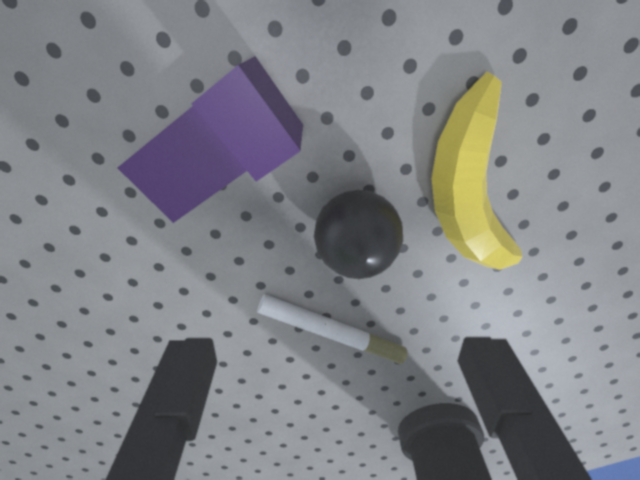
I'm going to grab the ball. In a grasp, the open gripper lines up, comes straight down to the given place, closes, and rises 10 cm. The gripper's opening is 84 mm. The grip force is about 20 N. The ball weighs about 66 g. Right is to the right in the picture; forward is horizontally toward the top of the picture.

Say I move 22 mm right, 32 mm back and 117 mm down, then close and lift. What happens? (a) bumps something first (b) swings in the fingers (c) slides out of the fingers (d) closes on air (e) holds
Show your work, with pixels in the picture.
Open fingertips: (296, 247) and (422, 247)
Their height above the table: 35 mm
Way in: clear.
The fingers overlap it by 24 mm from their tips.
Width at the pads: 56 mm
Once gripped, the pads press on it about 15° from head-on.
Weight: about 66 g
Center of mass: (358, 234), 7 mm horizontally from the middle of where it's gripped
The pads can hold that.
Answer: e

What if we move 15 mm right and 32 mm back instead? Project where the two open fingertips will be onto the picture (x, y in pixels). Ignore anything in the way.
(265, 408) and (480, 406)

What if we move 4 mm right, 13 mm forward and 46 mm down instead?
(245, 247) and (437, 246)
